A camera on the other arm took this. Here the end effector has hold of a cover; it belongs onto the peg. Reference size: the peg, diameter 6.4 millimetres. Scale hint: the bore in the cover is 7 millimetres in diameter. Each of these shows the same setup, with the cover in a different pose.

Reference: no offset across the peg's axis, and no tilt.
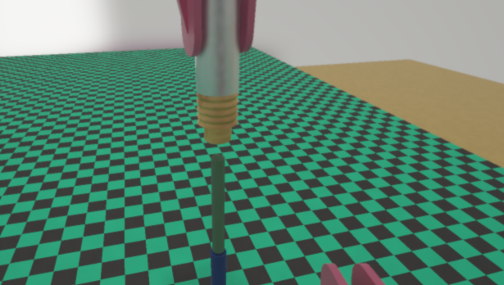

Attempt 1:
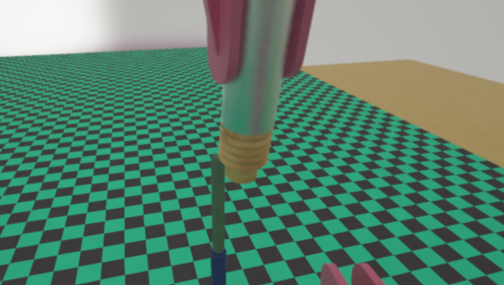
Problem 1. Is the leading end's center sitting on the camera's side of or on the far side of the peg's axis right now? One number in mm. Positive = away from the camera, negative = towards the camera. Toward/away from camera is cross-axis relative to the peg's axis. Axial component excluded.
-28.2

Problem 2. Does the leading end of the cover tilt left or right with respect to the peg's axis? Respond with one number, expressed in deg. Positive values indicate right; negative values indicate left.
-3.7

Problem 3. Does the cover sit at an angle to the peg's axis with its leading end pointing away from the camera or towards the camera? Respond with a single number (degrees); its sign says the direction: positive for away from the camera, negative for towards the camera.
7.8

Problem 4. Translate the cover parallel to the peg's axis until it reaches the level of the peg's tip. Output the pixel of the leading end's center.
(240, 190)

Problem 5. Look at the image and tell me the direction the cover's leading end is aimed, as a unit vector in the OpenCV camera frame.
[-0.06, 0.81, 0.58]

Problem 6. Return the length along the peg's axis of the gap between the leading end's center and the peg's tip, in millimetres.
7.4
